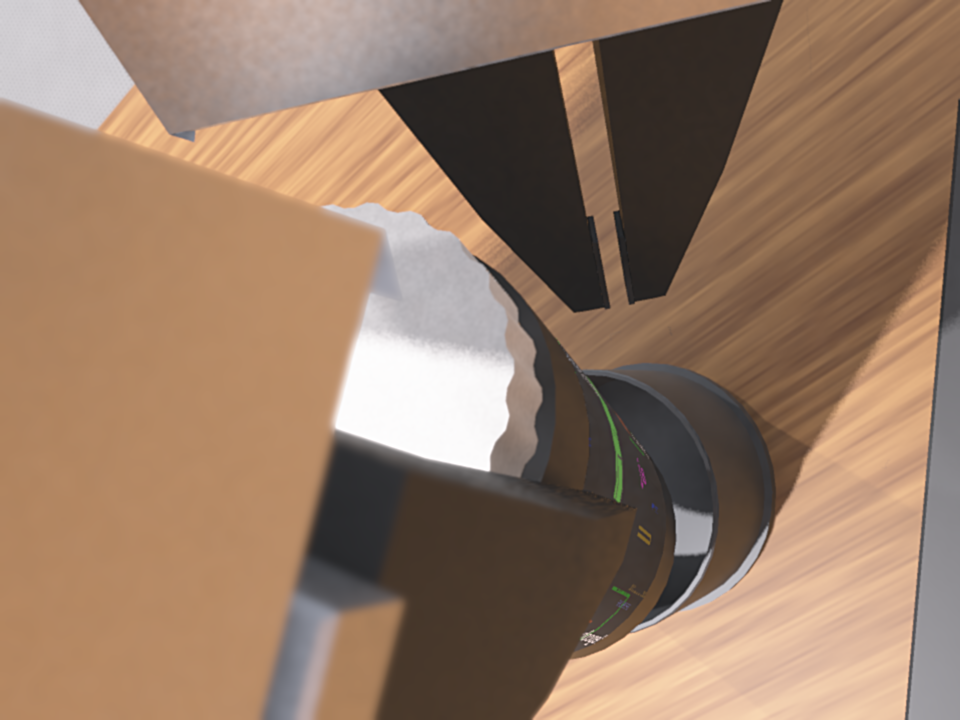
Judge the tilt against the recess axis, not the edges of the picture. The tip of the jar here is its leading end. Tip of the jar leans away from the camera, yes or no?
Yes
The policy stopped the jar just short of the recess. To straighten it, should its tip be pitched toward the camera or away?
Its tip should be pitched toward the camera.
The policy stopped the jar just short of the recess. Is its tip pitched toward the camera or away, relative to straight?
Its tip is pitched away from the camera.
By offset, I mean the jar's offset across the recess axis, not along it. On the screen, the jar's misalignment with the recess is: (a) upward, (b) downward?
(b) downward
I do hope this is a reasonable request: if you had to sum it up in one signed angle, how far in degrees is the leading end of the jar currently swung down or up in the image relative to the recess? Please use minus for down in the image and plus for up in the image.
-13.7°
